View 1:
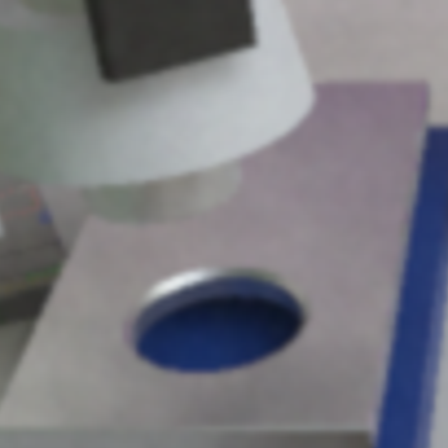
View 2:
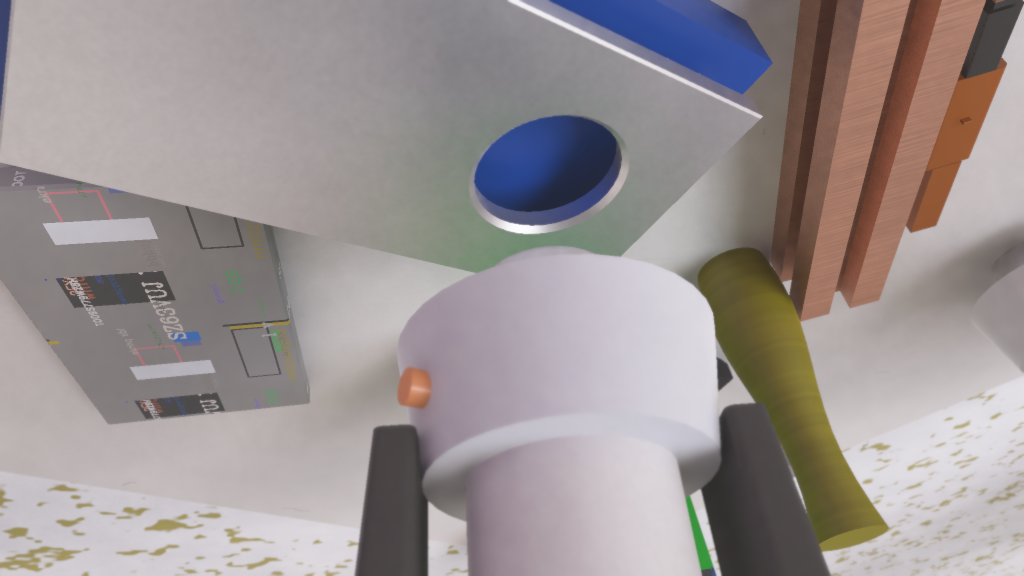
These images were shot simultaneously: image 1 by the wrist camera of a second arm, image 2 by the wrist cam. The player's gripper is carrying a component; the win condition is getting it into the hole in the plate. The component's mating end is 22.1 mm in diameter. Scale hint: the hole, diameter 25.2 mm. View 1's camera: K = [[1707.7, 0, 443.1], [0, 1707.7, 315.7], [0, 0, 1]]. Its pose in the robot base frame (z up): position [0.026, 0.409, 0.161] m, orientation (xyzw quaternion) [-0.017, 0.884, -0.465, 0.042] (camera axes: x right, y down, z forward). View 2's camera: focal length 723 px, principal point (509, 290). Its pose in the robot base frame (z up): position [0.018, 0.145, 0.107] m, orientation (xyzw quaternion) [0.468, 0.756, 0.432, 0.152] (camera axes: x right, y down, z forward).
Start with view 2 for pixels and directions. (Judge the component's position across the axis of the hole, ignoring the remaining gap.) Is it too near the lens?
No
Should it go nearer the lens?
Yes
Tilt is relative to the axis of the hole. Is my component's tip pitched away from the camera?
Yes.
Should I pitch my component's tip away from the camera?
No.
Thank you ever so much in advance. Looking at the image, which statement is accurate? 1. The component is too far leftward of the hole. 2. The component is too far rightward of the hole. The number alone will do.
1
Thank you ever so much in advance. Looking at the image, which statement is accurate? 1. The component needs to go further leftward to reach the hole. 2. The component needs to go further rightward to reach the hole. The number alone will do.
2
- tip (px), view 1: (164, 192)
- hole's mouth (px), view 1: (216, 318)
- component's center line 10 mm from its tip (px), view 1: (150, 125)
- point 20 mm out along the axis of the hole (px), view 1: (197, 198)
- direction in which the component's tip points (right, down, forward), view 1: [0.10, 0.87, 0.48]
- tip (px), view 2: (547, 290)
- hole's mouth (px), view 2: (549, 179)
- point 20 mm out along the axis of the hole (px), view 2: (577, 273)
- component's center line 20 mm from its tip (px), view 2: (562, 407)
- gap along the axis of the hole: 20.0 mm
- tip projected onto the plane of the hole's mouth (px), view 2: (523, 196)
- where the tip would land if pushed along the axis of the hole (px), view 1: (184, 310)
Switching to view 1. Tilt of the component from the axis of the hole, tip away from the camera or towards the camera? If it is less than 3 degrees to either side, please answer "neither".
towards
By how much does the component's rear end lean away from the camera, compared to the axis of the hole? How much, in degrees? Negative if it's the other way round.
6
